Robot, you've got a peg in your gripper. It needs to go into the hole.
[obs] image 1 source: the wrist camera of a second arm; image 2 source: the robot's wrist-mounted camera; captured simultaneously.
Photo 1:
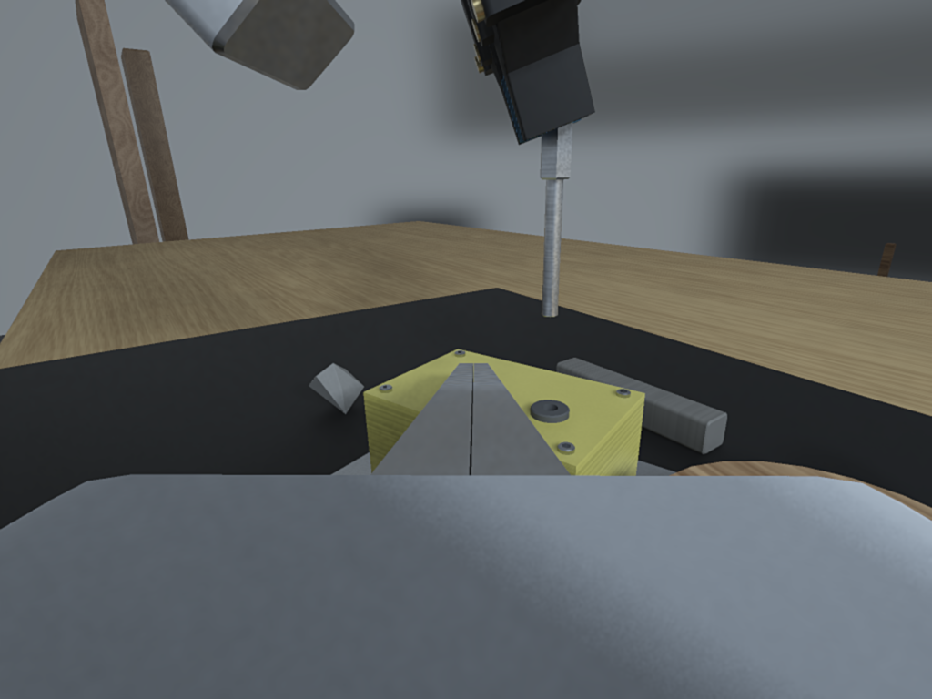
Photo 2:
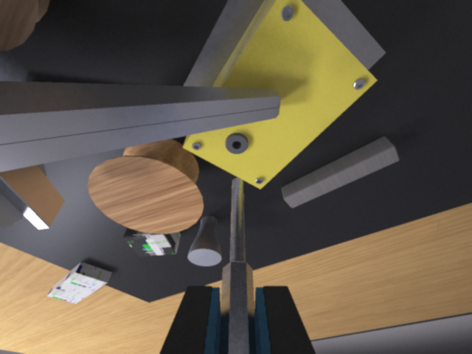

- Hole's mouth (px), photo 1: [549, 407]
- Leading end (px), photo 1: [549, 315]
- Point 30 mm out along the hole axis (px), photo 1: [553, 313]
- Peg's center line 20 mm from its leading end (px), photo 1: [552, 245]
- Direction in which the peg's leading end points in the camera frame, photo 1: [0.02, 0.94, 0.34]
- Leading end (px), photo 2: [237, 181]
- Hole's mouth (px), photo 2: [236, 145]
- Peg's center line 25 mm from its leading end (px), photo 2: [237, 231]
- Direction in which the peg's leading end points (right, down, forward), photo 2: [0.00, -0.67, 0.75]
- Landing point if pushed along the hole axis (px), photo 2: [237, 143]
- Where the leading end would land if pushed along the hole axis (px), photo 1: [546, 406]
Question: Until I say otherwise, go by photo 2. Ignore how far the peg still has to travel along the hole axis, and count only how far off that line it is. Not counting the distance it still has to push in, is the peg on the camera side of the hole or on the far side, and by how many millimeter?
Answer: On the camera side, 1 mm.
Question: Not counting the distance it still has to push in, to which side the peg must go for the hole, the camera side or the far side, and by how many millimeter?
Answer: To the far side, 1 mm.
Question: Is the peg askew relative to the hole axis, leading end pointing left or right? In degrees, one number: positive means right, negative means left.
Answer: 0
